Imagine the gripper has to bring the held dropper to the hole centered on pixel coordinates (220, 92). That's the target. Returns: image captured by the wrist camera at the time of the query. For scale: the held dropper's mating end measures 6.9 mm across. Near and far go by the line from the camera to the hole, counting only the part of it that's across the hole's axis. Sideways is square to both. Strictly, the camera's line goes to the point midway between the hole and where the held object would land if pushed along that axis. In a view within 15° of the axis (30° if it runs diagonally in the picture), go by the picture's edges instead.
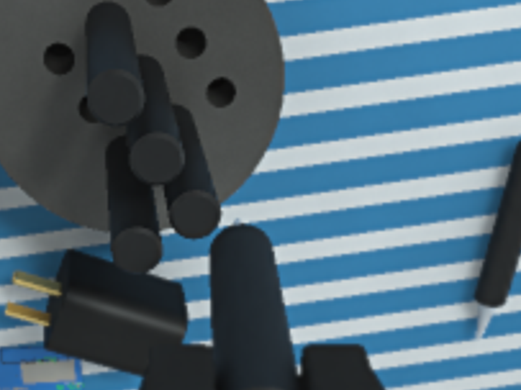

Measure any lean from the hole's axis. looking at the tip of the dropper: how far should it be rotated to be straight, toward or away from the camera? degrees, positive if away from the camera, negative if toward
-7°
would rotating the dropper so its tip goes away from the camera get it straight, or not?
no
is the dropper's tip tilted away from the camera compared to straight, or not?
yes
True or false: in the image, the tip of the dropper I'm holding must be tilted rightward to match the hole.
False
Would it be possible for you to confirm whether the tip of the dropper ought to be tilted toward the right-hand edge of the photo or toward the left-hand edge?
It ought to be tilted toward the left-hand edge.
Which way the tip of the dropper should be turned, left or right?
It should be turned to the left.
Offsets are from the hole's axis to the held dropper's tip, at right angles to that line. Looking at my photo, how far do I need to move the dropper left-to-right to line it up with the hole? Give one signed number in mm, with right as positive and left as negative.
+6.8 mm
